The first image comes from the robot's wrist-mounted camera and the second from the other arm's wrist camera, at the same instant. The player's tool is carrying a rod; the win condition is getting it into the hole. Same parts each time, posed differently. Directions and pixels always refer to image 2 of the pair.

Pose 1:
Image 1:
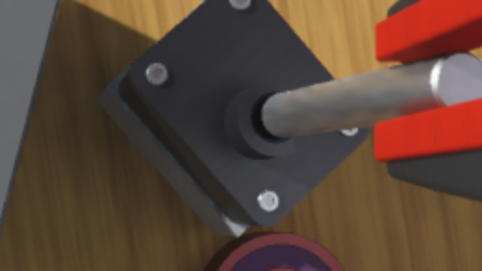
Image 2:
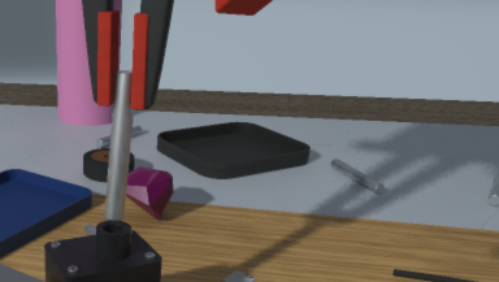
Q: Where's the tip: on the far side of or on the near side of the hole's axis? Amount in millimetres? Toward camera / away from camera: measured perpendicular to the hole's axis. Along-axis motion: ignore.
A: 0.1 mm to the near side
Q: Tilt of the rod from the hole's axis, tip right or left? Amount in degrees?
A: 3.4° left
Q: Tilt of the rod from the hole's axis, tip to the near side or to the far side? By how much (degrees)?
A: 4.8° to the near side
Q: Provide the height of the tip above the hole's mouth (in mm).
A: 5.3

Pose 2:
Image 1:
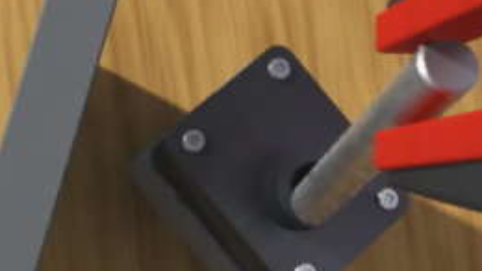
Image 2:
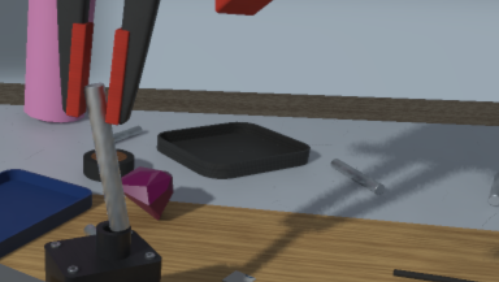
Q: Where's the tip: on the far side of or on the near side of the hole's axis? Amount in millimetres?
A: 2.4 mm to the near side
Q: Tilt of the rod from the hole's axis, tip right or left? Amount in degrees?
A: 11.4° right
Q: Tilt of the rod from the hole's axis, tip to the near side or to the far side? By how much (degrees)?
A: 2.8° to the near side
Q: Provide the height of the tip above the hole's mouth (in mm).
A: 1.0

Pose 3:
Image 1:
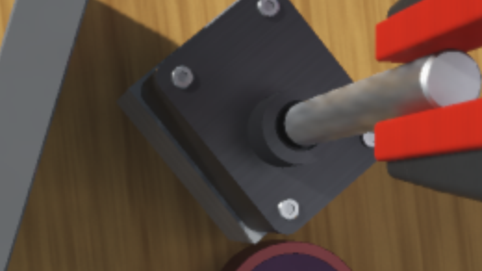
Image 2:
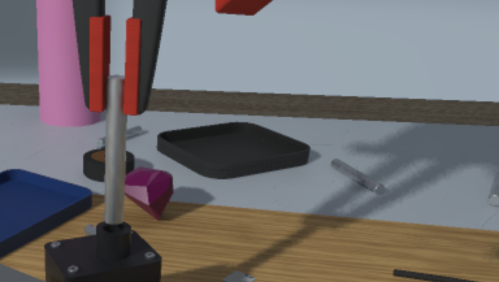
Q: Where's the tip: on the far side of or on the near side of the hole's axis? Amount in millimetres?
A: 0.0 mm
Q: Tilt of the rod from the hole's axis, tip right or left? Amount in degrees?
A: 0.0°
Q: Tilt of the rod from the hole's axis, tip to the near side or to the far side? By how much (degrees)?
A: 0.0°
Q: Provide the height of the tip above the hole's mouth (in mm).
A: 3.5

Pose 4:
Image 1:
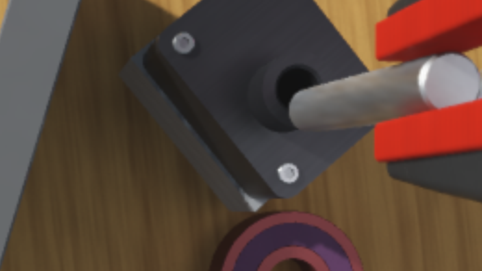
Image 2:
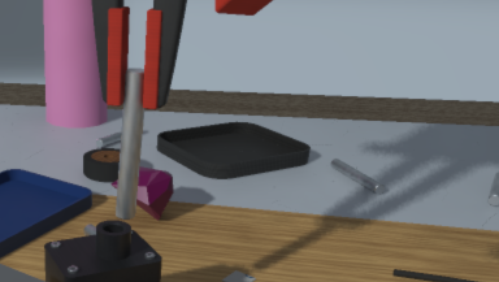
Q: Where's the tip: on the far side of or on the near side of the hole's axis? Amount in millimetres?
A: 1.6 mm to the near side
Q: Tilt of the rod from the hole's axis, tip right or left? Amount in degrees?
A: 2.4° left
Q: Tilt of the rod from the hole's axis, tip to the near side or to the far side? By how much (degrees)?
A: 1.7° to the far side
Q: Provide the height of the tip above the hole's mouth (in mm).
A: 7.4
